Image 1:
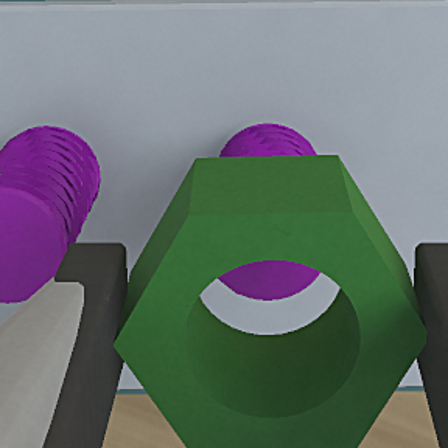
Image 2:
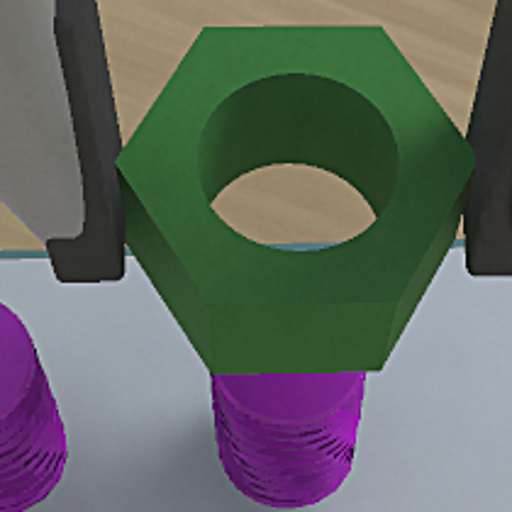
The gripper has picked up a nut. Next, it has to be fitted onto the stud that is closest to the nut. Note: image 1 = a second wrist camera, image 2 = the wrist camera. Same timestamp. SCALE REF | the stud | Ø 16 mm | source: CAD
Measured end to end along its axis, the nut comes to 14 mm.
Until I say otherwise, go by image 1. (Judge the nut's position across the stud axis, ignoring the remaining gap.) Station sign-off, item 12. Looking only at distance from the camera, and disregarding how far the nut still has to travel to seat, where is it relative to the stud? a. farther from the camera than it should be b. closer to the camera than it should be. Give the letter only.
b
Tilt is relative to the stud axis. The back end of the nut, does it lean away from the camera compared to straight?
Yes
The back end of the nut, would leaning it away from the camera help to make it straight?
No
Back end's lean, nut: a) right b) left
a
